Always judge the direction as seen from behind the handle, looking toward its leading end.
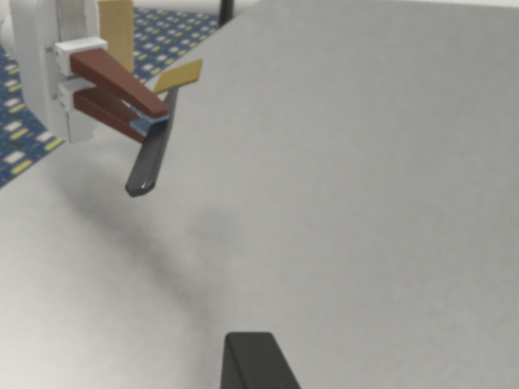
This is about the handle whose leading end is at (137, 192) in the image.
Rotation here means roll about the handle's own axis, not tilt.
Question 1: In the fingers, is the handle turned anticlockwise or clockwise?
Clockwise
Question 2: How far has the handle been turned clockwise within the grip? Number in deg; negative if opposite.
+24
